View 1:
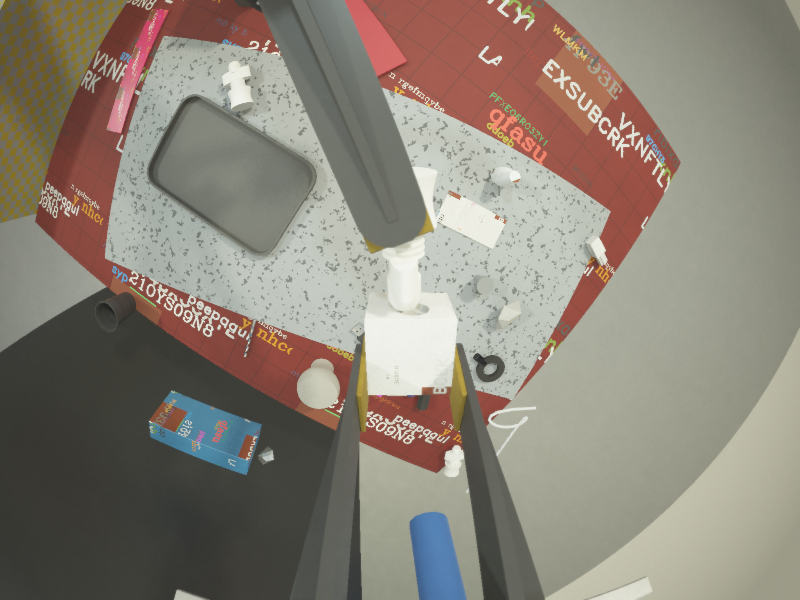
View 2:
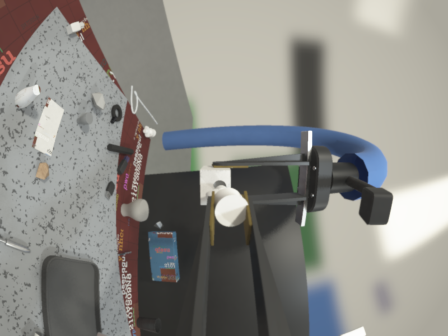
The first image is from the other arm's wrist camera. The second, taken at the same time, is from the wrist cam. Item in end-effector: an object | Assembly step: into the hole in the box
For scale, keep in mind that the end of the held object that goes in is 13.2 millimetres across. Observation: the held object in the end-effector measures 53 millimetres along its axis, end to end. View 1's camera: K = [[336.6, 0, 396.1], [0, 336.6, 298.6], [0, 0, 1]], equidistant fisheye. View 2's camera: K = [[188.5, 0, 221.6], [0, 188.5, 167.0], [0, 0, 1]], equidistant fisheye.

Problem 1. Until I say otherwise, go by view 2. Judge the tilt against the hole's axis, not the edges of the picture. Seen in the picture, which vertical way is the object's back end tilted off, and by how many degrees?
Down, 2°

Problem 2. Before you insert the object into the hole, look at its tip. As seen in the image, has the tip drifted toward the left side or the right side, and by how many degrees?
The left side, 10 degrees

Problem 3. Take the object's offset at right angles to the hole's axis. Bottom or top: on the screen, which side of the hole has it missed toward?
bottom

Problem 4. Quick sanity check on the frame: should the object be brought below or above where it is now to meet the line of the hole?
Above

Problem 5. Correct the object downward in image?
No
